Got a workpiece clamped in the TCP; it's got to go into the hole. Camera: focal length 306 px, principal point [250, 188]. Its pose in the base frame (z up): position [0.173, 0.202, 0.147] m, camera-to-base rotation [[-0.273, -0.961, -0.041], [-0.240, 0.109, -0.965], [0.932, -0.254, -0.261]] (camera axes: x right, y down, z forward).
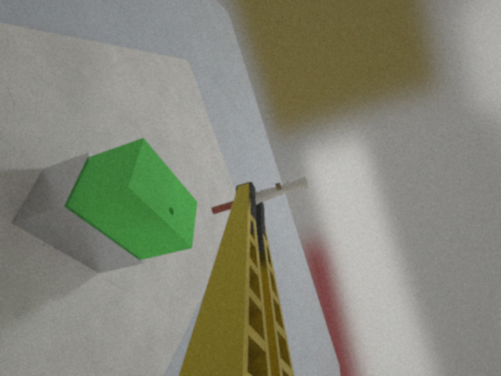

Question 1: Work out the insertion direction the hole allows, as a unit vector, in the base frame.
[0.00, 0.00, -1.00]
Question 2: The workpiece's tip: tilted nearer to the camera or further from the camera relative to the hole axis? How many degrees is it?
9 deg nearer
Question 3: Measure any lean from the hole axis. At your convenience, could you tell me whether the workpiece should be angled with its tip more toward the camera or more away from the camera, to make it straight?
Away
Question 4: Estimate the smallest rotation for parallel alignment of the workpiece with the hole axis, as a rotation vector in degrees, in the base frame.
[-9, -1, 0]
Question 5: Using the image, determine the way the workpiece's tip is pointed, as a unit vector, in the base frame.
[-0.02, 0.16, -0.99]
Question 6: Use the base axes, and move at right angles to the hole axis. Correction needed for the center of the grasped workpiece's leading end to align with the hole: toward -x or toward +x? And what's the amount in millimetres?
5.4 mm +x
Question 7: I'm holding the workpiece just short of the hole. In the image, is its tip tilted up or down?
Down
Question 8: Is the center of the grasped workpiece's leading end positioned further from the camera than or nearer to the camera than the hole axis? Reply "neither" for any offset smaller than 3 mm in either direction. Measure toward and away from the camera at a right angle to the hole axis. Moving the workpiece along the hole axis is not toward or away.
neither
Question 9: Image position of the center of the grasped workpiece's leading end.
[212, 210]
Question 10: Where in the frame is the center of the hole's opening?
[171, 211]
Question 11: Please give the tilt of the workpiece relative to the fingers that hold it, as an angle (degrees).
97
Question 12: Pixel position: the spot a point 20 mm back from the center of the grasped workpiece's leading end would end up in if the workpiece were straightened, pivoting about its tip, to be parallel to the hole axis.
[249, 201]
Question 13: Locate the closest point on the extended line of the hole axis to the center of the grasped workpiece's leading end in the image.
[208, 200]
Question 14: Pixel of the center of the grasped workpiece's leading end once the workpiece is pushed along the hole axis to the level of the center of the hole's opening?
[175, 220]
